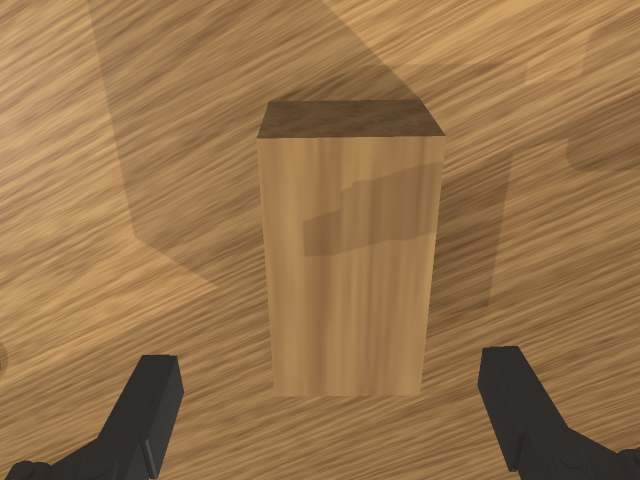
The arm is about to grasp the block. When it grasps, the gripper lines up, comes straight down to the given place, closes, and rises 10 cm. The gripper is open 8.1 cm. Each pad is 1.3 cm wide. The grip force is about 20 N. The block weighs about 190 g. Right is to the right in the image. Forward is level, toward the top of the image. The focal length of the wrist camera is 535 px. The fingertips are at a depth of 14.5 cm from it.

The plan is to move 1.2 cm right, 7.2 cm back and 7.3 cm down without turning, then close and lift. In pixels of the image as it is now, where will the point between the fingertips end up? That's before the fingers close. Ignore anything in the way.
[351, 382]

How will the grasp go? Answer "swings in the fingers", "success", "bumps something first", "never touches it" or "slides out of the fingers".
never touches it

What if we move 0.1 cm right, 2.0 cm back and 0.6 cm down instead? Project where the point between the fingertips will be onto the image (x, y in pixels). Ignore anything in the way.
[333, 407]

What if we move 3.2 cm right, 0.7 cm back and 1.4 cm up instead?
[455, 430]

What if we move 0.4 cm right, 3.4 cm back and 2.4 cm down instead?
[339, 398]
